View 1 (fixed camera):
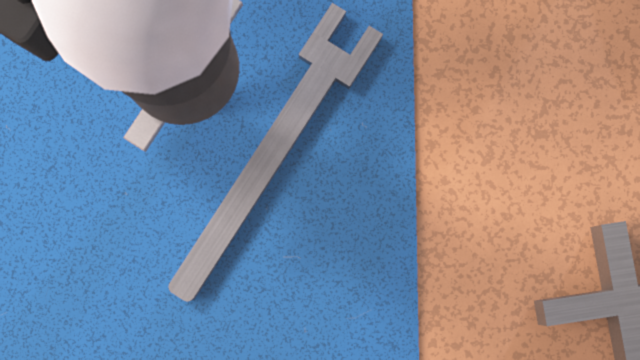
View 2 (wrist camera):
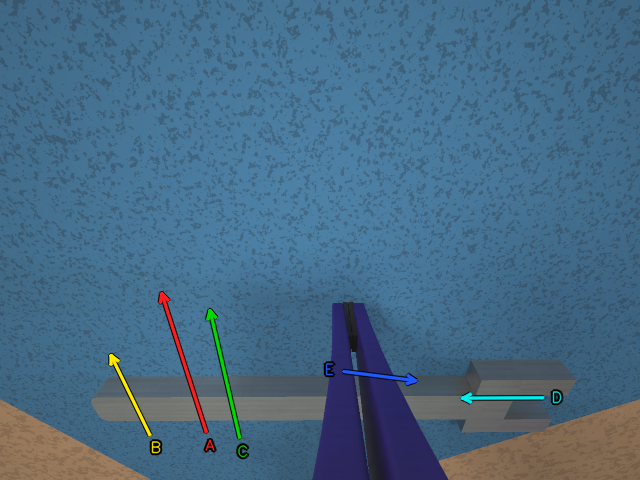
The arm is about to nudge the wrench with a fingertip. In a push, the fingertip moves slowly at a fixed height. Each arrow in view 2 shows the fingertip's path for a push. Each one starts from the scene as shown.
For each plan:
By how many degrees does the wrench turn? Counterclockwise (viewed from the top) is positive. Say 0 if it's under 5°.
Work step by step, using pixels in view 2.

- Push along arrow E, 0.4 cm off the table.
Center of mass: (348, 397)
Path: (343, 371) to (415, 380)
Looking along the push, its line passes 1.6 cm left of the center of mass.
The fingertip meets that side 79° from head-on, so it slides along it, and the force ends up near the center of mass.
Answer: 0

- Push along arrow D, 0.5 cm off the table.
Center of mass: (348, 397)
Path: (542, 397) to (462, 398)
The line of the push goes through the center of mass.
That leaves almost no lever to turn it.
Answer: 0
